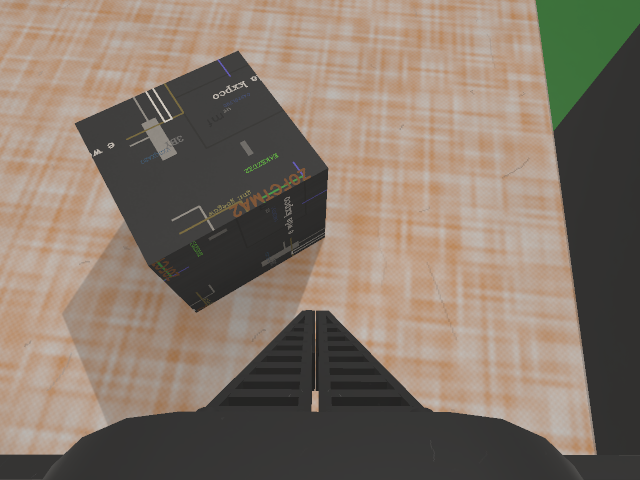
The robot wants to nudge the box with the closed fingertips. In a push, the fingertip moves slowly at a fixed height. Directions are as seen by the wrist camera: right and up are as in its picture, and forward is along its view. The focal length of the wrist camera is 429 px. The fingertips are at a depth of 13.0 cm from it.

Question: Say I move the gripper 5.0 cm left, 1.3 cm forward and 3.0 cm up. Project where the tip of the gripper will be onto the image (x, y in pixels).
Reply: [166, 229]

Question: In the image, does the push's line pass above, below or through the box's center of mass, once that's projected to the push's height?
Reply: Below it

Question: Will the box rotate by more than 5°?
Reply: Yes.

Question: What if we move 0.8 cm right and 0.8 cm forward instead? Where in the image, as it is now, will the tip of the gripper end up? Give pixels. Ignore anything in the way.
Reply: [339, 322]
